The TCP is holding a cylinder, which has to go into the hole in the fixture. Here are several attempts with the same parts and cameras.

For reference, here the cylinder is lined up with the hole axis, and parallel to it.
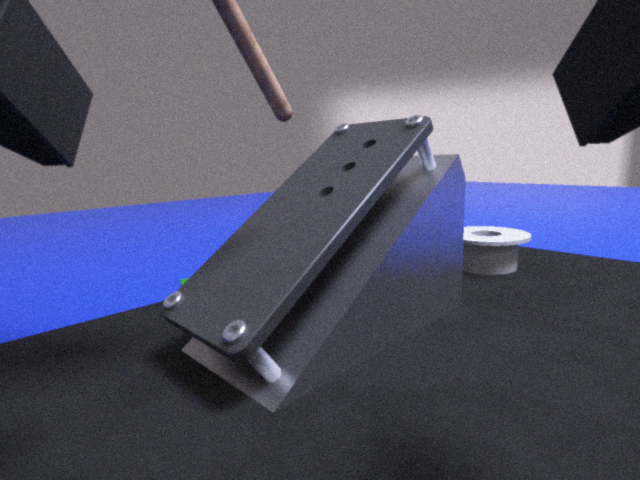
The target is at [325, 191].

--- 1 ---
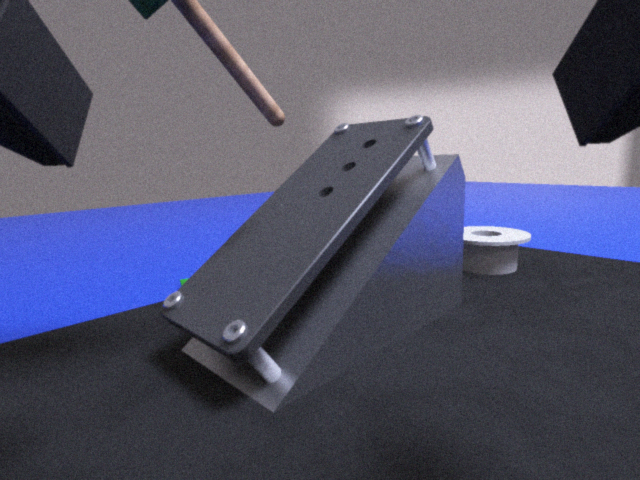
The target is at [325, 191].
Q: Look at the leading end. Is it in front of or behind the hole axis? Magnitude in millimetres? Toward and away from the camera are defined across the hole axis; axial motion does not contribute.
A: behind, 5.7 mm

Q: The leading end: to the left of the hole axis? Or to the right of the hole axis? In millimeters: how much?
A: left, 2.3 mm

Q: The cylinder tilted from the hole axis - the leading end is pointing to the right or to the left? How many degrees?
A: right, 9°

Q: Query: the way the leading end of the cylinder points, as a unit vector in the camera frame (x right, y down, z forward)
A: [0.57, 0.63, 0.53]

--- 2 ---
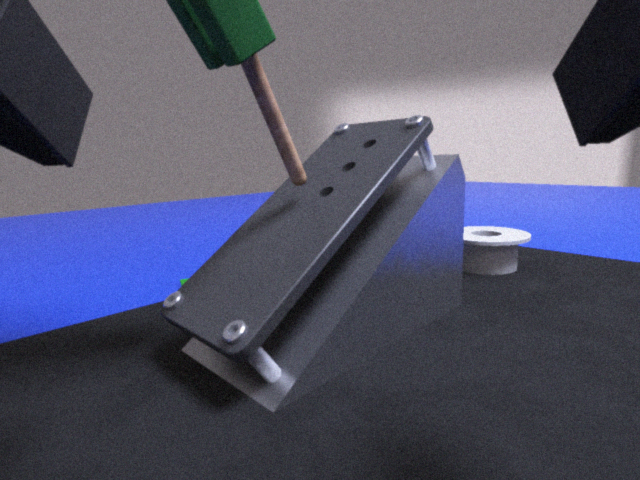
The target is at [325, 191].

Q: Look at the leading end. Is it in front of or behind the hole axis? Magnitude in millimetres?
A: behind, 4.3 mm

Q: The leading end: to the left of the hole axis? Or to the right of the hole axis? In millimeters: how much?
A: left, 6.2 mm

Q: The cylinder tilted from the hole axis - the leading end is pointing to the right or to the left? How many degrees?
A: left, 6°

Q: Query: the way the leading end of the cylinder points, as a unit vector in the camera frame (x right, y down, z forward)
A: [0.33, 0.75, 0.57]

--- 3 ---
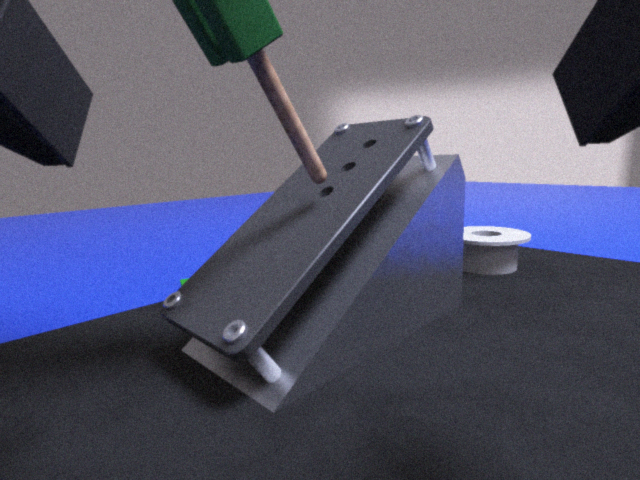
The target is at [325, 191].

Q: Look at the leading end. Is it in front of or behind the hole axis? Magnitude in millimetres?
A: in front, 3.6 mm

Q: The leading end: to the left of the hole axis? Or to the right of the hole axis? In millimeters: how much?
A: right, 0.4 mm

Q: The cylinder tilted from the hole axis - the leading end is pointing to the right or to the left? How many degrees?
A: 0°

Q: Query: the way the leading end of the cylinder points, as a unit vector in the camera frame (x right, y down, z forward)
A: [0.43, 0.72, 0.55]

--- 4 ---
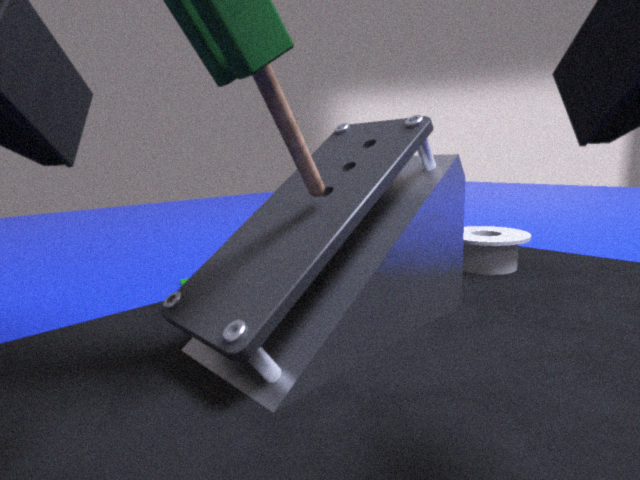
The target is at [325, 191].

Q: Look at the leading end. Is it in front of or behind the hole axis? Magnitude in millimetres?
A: in front, 5.9 mm

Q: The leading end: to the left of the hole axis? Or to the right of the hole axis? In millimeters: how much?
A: left, 2.5 mm

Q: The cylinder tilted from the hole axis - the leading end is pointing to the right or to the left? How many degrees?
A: left, 3°

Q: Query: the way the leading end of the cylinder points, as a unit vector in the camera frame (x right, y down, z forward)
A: [0.34, 0.66, 0.67]

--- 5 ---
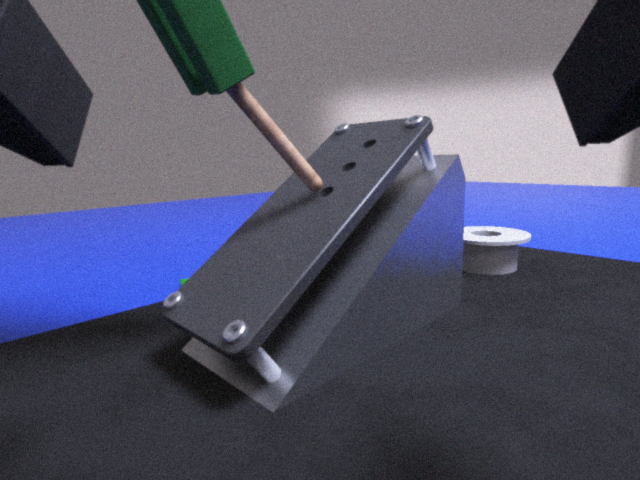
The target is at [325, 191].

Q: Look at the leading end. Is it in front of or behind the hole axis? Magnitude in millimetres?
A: behind, 0.8 mm

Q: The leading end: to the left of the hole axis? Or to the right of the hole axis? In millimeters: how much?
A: left, 1.5 mm

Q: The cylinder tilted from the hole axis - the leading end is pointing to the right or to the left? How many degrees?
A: right, 11°

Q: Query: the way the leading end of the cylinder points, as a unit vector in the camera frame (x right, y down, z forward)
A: [0.63, 0.72, 0.30]

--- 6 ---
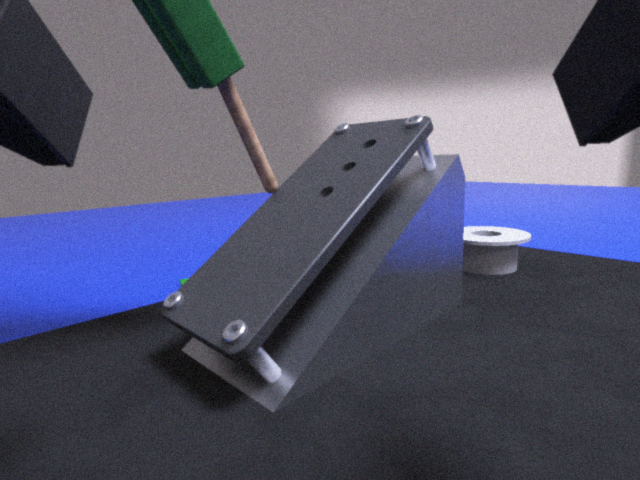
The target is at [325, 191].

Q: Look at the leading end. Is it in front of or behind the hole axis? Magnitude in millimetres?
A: behind, 21.1 mm

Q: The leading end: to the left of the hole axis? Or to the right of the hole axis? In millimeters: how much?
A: left, 16.7 mm

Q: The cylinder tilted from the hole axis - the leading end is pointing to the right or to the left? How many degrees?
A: left, 7°

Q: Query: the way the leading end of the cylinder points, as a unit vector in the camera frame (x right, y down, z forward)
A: [0.33, 0.80, 0.50]

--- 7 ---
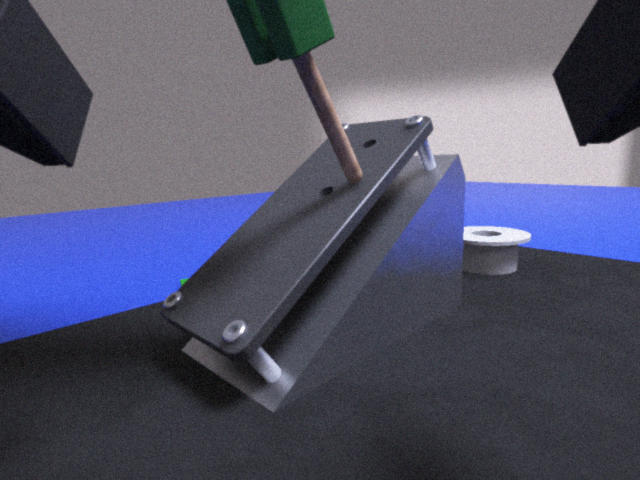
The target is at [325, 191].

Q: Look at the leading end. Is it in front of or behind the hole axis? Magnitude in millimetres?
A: in front, 4.0 mm

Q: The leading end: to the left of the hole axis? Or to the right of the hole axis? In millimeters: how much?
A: right, 11.0 mm

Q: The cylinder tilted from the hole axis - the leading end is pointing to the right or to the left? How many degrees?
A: left, 1°

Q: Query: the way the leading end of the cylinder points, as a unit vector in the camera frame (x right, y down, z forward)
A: [0.41, 0.71, 0.57]
